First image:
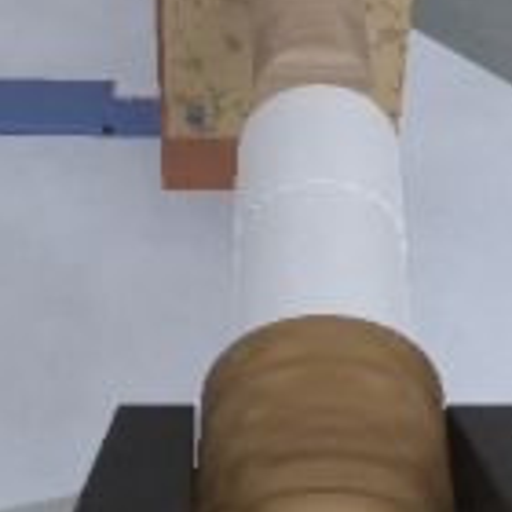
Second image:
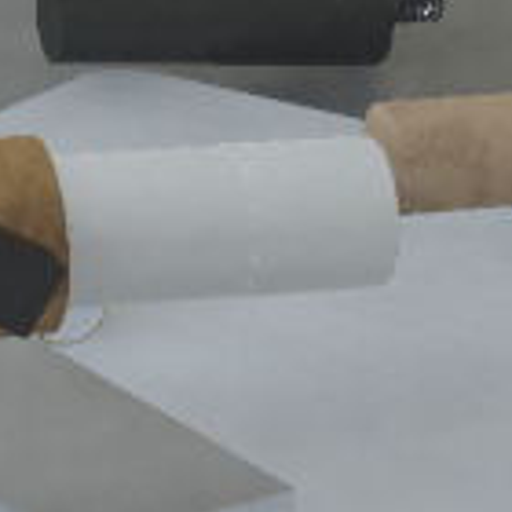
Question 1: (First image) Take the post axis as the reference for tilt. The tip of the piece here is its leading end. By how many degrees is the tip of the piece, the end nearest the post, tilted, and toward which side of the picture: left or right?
2° to the right

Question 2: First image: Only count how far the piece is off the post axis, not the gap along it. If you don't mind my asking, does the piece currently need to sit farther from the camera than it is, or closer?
closer
